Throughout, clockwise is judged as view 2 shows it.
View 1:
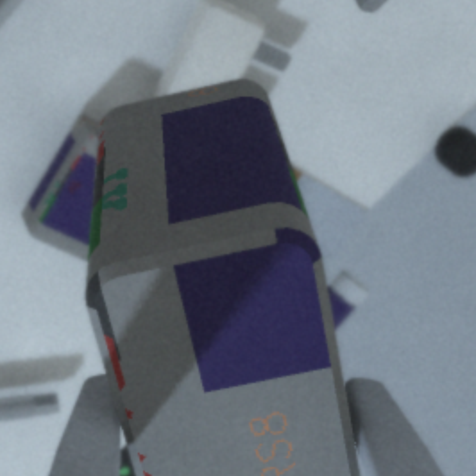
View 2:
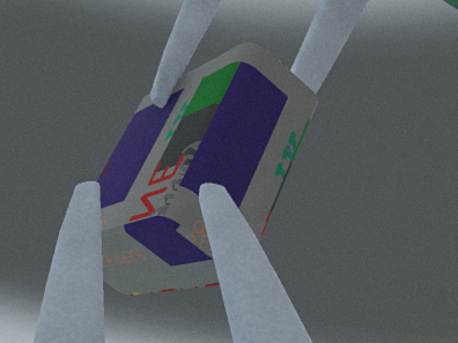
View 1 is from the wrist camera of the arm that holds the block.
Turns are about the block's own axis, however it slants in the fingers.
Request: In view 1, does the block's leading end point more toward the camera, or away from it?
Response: away

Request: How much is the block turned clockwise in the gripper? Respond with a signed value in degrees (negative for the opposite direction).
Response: +14
